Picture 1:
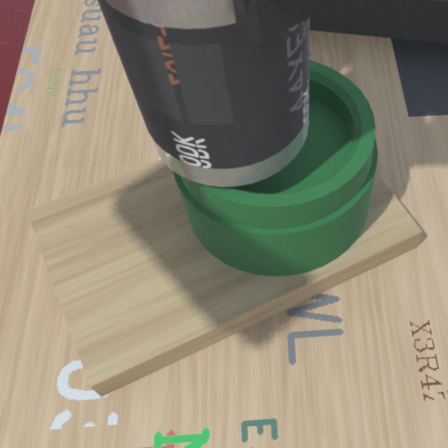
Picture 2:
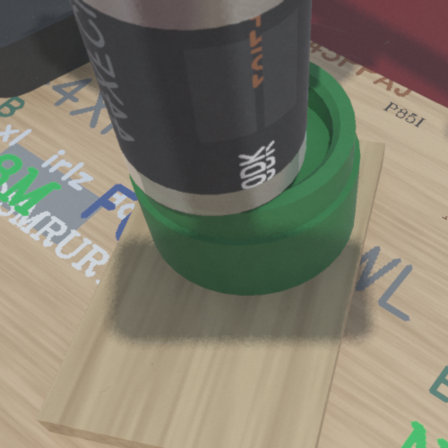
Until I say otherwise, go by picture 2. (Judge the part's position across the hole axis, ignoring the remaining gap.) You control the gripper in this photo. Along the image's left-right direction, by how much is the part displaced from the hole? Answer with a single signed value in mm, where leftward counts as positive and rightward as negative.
+8 mm
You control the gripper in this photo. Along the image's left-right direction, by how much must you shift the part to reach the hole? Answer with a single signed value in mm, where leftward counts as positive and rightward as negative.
-8 mm
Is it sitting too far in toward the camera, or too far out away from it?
Too far in toward the camera
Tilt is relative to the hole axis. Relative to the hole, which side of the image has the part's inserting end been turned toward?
Left
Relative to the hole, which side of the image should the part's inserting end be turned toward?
Right
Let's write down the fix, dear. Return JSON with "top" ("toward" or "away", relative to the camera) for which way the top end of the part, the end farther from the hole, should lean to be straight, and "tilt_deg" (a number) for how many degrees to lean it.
{"top": "away", "tilt_deg": 2.2}
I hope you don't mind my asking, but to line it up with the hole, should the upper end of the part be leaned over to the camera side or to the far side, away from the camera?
Far side
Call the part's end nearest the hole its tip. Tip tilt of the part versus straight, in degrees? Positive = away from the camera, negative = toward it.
+2.2°
